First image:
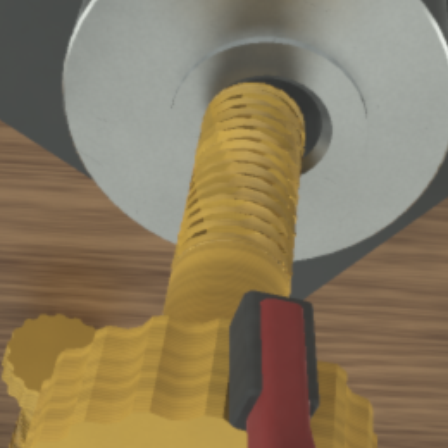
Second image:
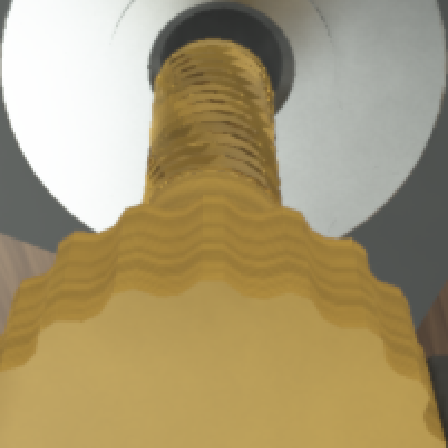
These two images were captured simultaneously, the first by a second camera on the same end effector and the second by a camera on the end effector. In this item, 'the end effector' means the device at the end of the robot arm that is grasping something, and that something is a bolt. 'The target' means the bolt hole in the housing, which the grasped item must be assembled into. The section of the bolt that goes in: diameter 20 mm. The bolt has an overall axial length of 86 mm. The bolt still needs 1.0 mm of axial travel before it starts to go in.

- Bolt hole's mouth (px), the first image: [267, 131]
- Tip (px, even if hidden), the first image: [254, 125]
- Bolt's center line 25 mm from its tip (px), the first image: [241, 212]
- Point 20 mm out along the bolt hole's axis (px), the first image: [261, 200]
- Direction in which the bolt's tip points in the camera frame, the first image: [0.11, -0.79, 0.61]
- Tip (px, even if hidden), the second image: [213, 90]
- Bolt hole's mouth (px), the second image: [221, 70]
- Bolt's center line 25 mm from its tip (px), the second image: [212, 166]
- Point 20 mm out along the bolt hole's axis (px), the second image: [221, 124]
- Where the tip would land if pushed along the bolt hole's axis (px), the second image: [213, 87]
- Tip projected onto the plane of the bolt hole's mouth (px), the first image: [254, 121]
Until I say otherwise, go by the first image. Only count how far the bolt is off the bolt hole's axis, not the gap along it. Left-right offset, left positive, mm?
2.7 mm
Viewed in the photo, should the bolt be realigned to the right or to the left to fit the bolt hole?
Right
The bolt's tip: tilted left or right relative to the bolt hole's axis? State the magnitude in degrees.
2° right
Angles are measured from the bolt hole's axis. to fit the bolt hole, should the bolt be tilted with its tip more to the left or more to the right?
left
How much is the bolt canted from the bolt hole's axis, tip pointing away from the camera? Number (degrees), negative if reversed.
1
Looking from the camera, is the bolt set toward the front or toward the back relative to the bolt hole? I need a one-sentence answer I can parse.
It is set toward the front.
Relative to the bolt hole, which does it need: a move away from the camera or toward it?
away
